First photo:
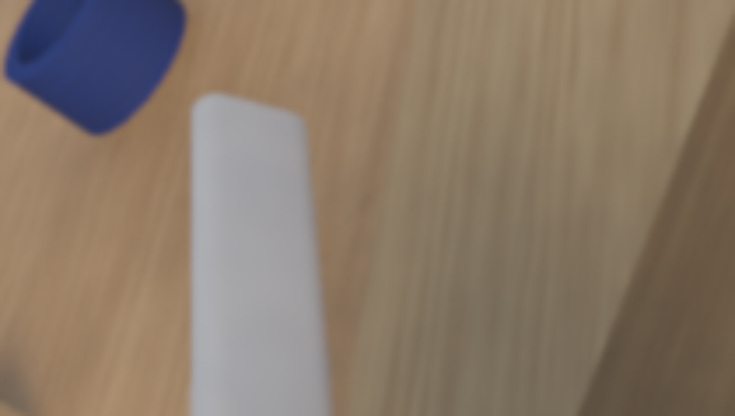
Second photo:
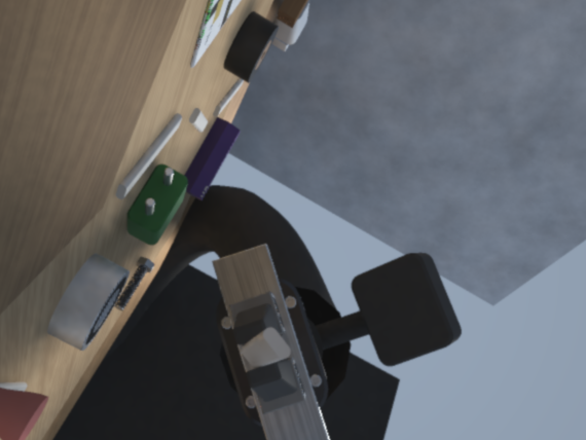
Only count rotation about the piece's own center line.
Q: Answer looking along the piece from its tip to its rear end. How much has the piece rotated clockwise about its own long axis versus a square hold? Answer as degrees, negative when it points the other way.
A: -21
